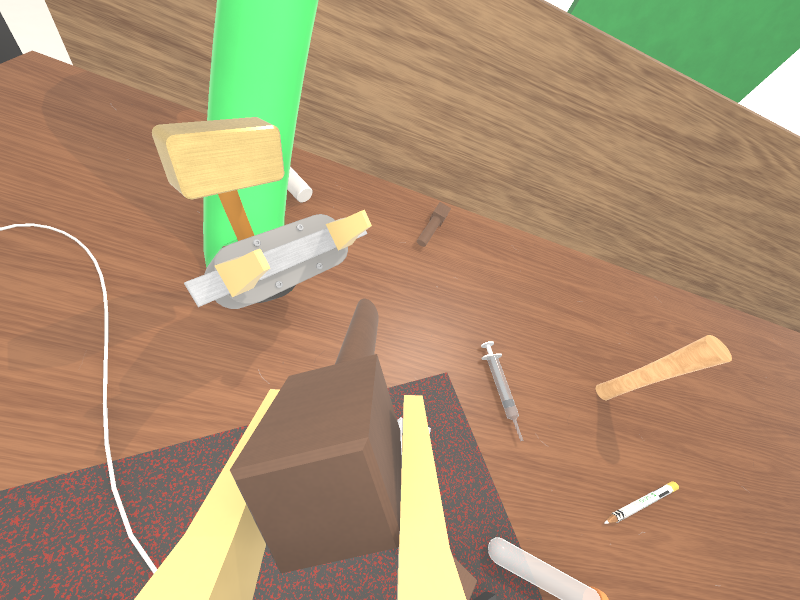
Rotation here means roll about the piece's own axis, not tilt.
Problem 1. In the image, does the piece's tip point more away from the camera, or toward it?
away

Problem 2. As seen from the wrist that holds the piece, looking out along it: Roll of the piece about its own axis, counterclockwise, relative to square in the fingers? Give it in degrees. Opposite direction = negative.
16.5
